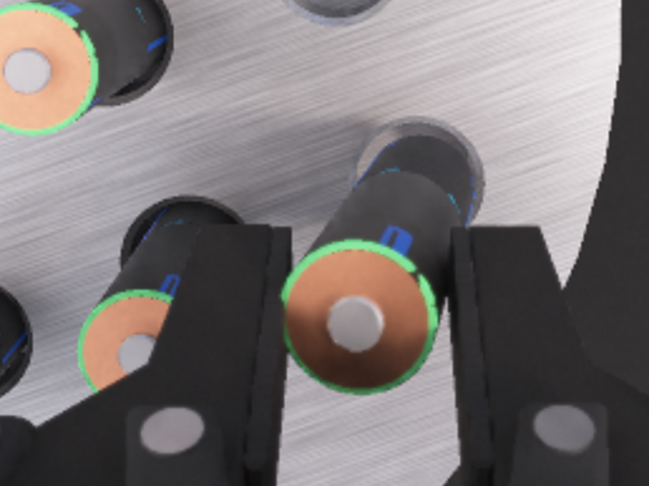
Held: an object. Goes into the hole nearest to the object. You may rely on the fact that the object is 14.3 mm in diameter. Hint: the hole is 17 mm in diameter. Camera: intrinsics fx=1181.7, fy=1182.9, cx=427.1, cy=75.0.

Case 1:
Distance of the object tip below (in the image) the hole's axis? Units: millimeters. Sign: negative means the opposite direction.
-1.8
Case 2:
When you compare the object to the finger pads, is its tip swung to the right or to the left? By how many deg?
Right, 9°
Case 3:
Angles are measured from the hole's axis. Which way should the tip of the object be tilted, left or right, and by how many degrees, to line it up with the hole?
Left, 9 degrees
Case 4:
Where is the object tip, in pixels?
[420, 188]
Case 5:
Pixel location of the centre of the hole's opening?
[416, 184]
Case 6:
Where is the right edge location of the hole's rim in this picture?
[477, 183]
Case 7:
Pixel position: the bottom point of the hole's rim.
[416, 243]
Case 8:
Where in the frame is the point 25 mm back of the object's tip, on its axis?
[394, 241]
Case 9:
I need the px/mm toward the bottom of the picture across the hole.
7.0
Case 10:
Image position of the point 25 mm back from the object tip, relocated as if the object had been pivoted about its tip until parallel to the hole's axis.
[429, 241]
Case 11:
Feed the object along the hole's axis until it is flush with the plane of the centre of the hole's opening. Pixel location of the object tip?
[417, 171]
